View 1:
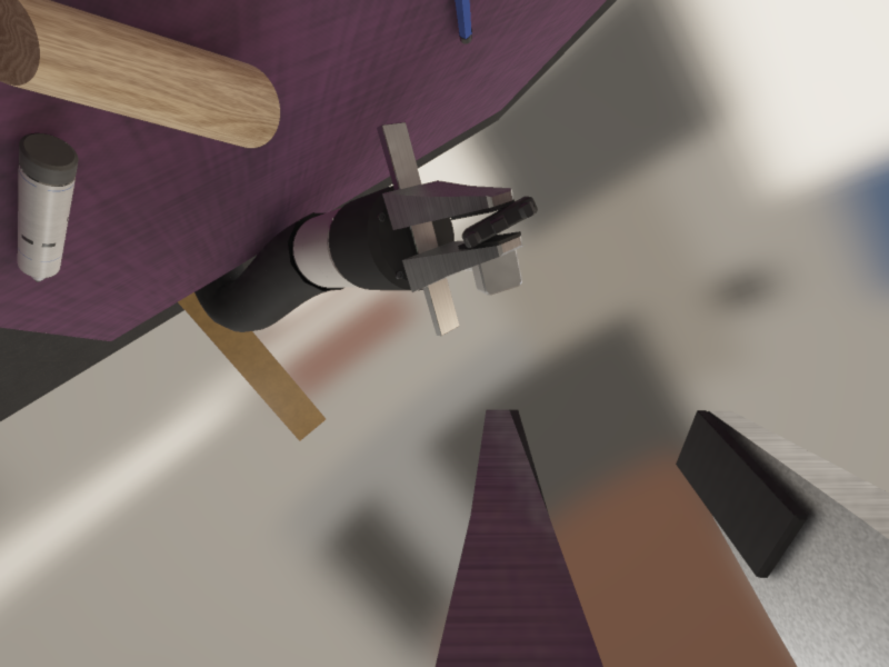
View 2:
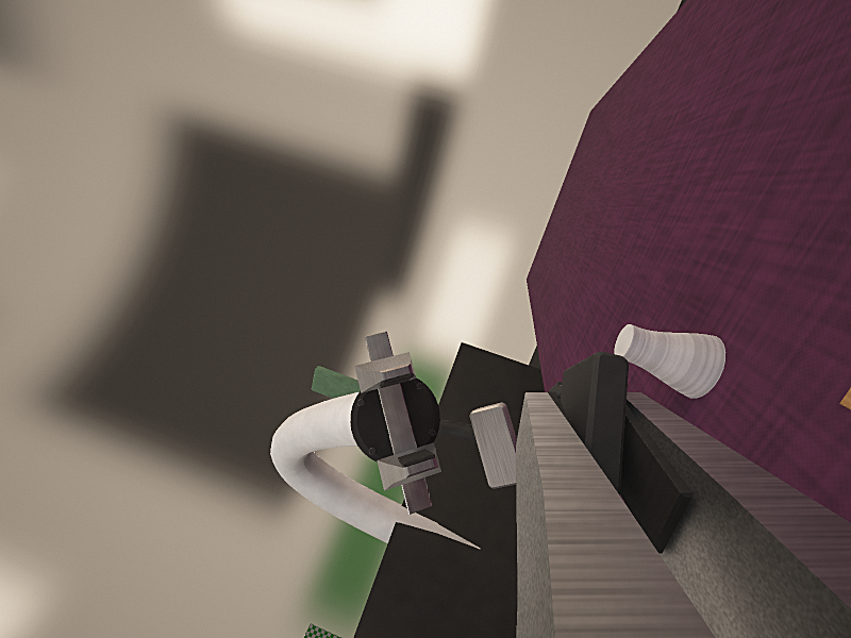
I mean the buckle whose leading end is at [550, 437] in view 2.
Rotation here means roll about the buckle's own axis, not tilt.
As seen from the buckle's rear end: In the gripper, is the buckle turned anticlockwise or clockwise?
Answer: clockwise
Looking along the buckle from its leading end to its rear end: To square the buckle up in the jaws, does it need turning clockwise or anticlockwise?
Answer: clockwise
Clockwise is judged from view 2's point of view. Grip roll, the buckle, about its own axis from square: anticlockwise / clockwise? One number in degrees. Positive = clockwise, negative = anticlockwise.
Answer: 13.7
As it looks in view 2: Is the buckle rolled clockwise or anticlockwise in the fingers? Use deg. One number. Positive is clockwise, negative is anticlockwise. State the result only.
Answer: 13.7
